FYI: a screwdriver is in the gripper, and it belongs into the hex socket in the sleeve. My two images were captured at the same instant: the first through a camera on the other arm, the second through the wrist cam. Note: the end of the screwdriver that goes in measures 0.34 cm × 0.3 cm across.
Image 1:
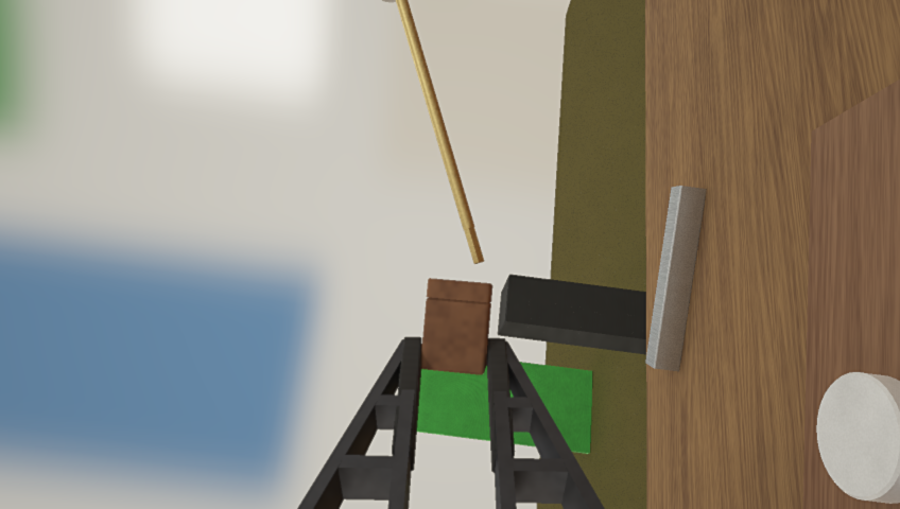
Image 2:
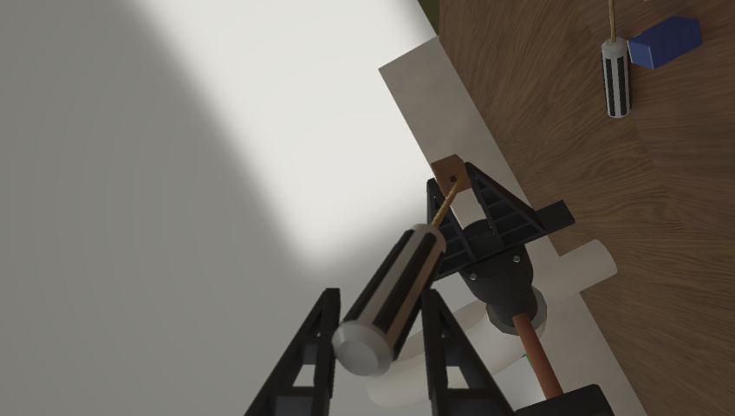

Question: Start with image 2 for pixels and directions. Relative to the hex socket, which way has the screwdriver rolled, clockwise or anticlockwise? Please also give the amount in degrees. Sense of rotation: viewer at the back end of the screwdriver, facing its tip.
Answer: Hard to tell from this view: somewhere between 20° clockwise and 20° anticlockwise. A closer look or another angle would help.
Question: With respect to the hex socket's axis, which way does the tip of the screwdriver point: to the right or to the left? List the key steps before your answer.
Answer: Tip at x=462, y=177
50 mm back along its center line: x=442, y=211
If it were straight, that would be at x=480, y=197
The difference has a component of 35.6 px to the left
At about 2.17 px/mm, that's 35.6 / 2.17 = 16.4 mm
Its back end leans asin(16.4 / 50) = 19° that way, so its tip points to the right
Final answer: right
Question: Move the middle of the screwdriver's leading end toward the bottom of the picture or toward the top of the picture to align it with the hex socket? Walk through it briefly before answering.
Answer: Tip at x=462, y=177, hex socket at x=453, y=178
Gap along the axis ≈ 5.4 mm
Pushed straight in, it lands at x=460, y=175
Its miss has a component of 2.9 px toward the top of the picture
Scale that way ≈ 1.74 px/mm
Offset = 2.9 / 1.74 = 1.7 mm
Final answer: down
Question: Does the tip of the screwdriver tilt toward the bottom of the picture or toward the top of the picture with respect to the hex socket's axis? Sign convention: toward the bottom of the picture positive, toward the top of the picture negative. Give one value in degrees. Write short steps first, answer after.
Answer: Tip at x=462, y=177
50 mm back along its center line: x=442, y=211
If it were straight, that would be at x=480, y=197
The difference has a component of 16.0 px toward the bottom of the picture
At about 2.1 px/mm, that's 16.0 / 2.1 = 7.6 mm
Its back end leans asin(7.6 / 50) = 9° that way, so its tip points toward the top of the picture
Final answer: -9
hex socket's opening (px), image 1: x=461, y=281
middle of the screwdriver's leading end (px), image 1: x=479, y=263
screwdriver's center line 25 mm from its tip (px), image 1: x=454, y=177
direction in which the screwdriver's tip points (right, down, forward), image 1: [0.28, 0.96, -0.07]
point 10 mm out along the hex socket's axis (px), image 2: x=456, y=182
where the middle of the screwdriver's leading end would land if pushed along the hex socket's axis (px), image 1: x=477, y=282
